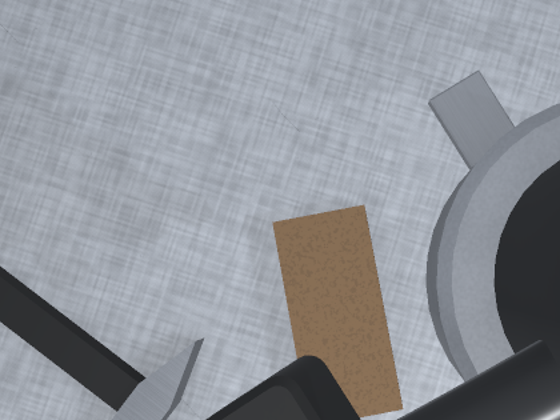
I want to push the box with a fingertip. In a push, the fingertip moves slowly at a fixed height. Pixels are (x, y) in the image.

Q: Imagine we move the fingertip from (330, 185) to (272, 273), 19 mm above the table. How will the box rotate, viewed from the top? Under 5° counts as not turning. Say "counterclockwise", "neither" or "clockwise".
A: counterclockwise
